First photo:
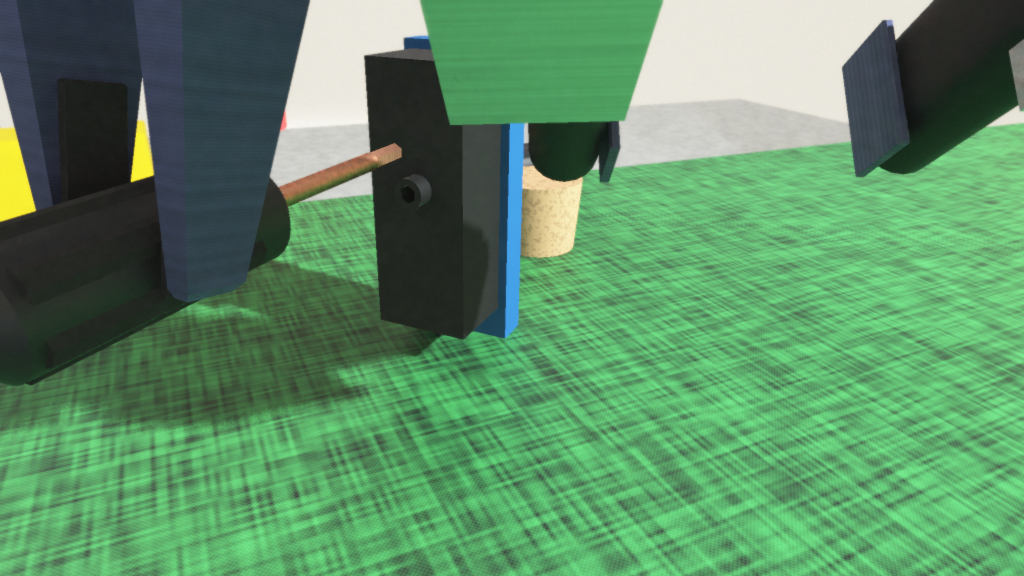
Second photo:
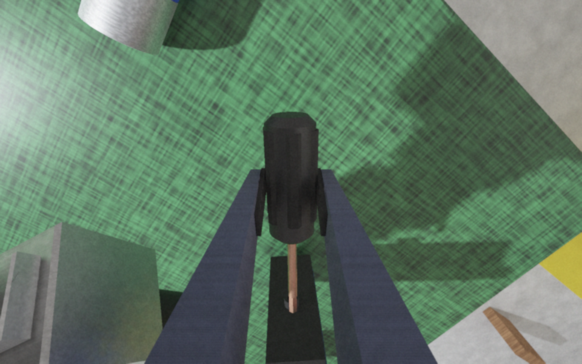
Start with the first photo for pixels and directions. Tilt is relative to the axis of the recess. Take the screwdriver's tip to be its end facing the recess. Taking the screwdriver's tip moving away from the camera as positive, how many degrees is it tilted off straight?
-2°

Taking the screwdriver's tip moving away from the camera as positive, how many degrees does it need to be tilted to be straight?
2°

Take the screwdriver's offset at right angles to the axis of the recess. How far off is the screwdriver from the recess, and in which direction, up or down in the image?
10.8 mm up

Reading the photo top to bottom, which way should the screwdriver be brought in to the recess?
Toward the bottom

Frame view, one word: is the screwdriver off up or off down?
up

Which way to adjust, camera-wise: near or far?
Far.

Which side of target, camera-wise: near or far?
Near.
